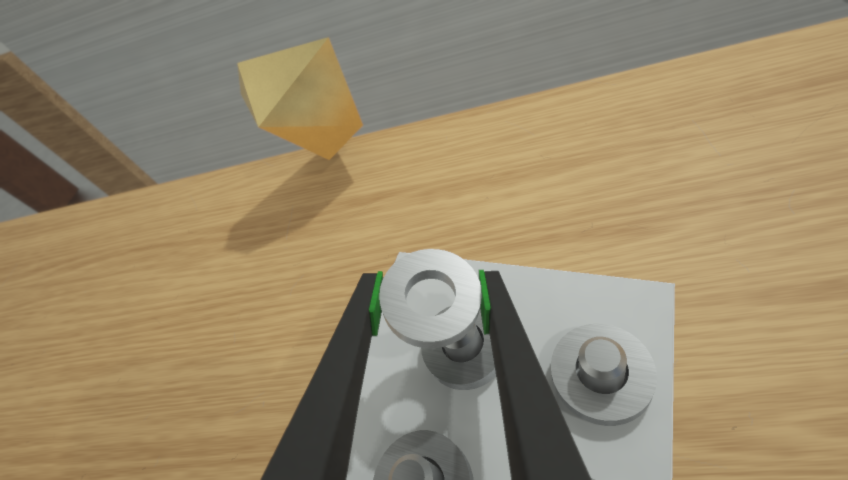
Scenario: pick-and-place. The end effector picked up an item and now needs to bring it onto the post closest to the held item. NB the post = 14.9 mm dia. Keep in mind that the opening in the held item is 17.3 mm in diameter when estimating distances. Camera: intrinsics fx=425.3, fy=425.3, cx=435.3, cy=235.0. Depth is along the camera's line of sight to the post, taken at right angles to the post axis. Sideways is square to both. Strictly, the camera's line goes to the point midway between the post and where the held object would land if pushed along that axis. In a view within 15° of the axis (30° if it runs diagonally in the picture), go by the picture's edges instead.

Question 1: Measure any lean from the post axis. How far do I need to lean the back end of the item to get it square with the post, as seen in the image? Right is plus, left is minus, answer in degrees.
-11.1°

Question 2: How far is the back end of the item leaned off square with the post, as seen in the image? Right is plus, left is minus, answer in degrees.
11.1°

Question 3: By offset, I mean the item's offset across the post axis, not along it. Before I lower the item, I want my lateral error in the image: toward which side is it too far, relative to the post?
The left.

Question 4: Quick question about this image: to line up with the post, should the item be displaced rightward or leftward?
It should be displaced rightward.

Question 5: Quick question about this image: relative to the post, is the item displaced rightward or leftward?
It's displaced leftward.

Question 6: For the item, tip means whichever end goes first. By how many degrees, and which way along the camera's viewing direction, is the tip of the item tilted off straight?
10.9° away from the camera

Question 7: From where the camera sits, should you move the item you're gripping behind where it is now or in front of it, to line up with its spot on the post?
In front

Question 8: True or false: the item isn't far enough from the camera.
False
